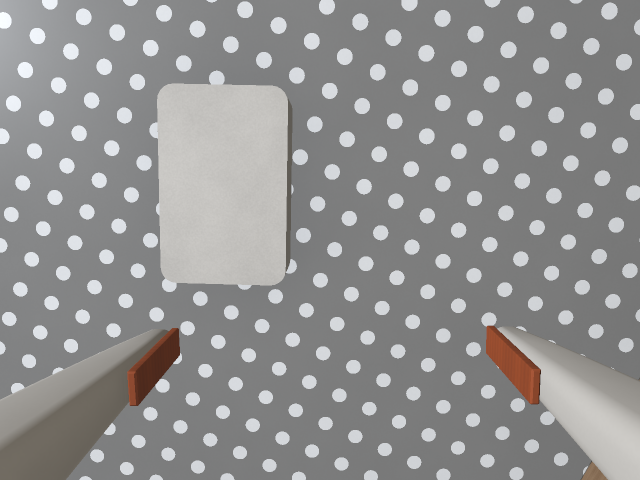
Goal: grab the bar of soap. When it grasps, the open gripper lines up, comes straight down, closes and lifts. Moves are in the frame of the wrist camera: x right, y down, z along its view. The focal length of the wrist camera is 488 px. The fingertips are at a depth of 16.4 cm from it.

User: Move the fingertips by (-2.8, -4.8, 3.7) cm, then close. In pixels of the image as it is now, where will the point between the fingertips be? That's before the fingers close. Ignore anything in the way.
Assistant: (260, 204)

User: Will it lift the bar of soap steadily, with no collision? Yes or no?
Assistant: Yes

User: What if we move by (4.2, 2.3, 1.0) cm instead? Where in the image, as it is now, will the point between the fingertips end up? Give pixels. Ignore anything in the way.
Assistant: (449, 398)

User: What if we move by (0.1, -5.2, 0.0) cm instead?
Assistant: (334, 186)

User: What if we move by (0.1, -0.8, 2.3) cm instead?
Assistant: (332, 306)
